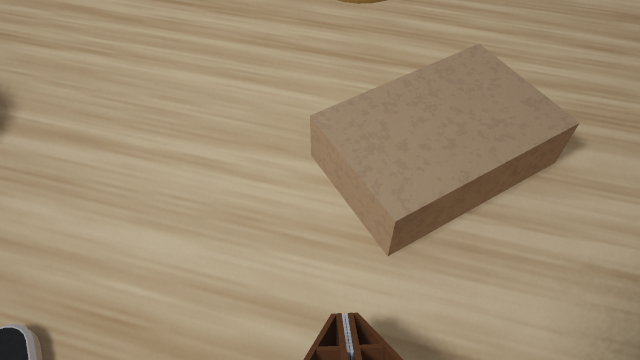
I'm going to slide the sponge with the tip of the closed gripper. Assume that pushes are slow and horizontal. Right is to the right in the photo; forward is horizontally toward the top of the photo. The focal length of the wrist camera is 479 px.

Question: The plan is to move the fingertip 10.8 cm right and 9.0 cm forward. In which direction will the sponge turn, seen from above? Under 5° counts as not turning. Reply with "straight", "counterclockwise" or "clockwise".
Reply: straight

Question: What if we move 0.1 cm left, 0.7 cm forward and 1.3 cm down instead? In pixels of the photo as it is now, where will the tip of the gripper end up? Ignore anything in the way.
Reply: (339, 324)

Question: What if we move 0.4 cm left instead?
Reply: (333, 330)
